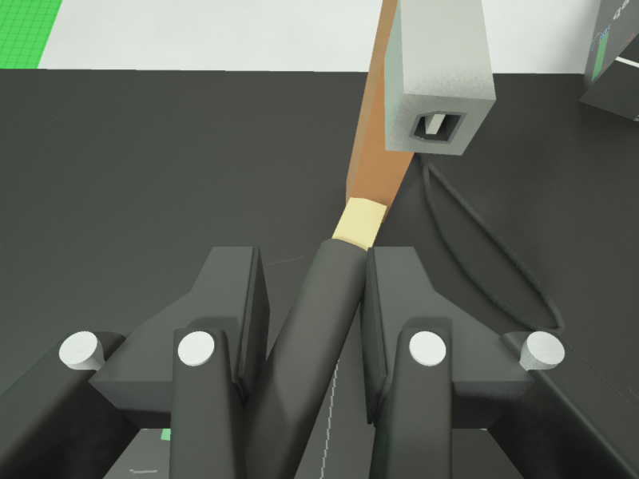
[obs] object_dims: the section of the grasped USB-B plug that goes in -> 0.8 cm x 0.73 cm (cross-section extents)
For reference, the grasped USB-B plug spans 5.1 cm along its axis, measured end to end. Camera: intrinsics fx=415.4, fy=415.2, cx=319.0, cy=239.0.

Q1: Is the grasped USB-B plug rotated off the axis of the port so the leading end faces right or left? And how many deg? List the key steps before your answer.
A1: Leading end at (365, 211)
30 mm back along its center line: (309, 347)
If it were straight, that would be at (364, 367)
The difference has a component of 49.1 px left
At about 5.92 px/mm, that's 49.1 / 5.92 = 8.3 mm
Its back end leans asin(8.3 / 30) = 16° that way, so its leading end points right
Answer: 16 degrees right

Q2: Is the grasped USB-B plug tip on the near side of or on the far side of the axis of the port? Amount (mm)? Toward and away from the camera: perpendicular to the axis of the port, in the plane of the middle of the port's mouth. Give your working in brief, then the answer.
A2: Leading end at (365, 211), port at (435, 127)
Gap along the axis ≈ 18.8 mm
Pushed straight in, it lands at (366, 134)
Its miss has a component of 1.1 px to the far side
Scale that way ≈ 2.93 px/mm
Offset = 1.1 / 2.93 = 0.4 mm
Answer: 0.4 mm to the far side

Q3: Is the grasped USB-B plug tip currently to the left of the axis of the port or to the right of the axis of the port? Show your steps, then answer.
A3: Leading end at (365, 211), port at (435, 127)
Gap along the axis ≈ 18.8 mm
Pushed straight in, it lands at (366, 134)
Its miss has a component of 69.4 px left
Scale that way ≈ 4.78 px/mm
Offset = 69.4 / 4.78 = 14.5 mm
Answer: Left

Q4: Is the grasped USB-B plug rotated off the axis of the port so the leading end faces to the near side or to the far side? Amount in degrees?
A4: 15 degrees to the far side
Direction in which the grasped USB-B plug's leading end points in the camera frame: [0.36, -0.77, 0.53]
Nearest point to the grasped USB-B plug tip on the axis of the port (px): (441, 207)
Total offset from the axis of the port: 14.5 mm
